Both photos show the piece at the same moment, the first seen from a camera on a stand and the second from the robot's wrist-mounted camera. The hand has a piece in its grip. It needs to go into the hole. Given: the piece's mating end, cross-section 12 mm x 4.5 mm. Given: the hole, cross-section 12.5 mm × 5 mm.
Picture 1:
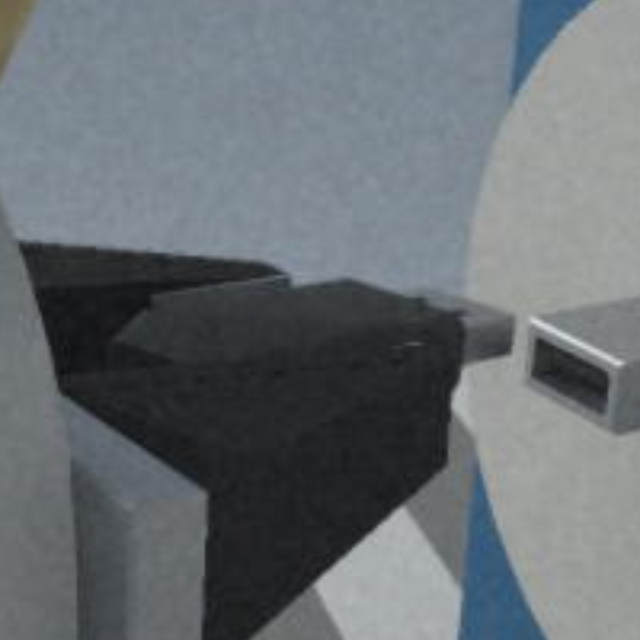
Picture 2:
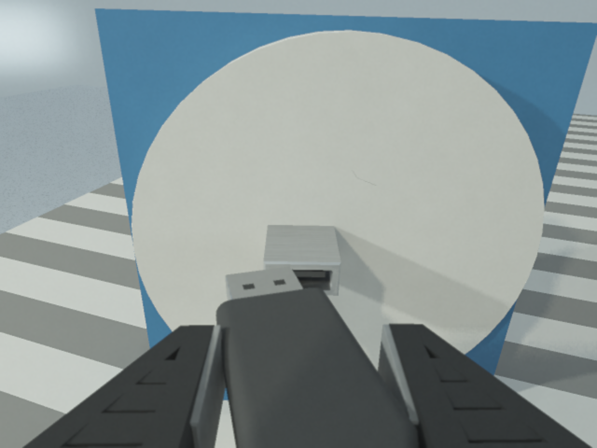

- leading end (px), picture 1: [470, 320]
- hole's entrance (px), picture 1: [570, 375]
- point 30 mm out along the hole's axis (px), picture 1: [335, 424]
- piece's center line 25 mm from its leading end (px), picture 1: [314, 352]
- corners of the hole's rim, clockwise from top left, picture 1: [535, 334], [610, 373], [605, 417], [531, 377]
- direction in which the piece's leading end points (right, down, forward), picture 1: [0.55, -0.11, 0.83]
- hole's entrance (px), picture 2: [301, 279]
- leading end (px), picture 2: [258, 281]
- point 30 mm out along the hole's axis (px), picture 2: [305, 398]
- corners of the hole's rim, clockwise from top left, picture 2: [271, 269], [333, 269], [331, 290], [271, 289]
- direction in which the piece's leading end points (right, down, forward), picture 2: [-0.27, -0.34, 0.90]
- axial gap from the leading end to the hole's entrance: 7.7 mm
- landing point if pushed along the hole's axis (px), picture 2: [261, 259]
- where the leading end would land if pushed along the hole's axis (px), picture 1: [526, 310]
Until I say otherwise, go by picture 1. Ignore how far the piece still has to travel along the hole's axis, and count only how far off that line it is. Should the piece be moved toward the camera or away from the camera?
toward the camera
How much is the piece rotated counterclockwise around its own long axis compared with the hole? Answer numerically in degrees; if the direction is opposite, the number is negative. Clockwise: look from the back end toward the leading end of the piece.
1.3
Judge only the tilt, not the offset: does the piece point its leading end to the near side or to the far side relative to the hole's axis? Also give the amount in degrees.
far side, 15.6°
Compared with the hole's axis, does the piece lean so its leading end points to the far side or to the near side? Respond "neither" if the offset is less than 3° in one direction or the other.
far side
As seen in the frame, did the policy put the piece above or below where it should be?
Above
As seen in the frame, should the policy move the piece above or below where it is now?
Below
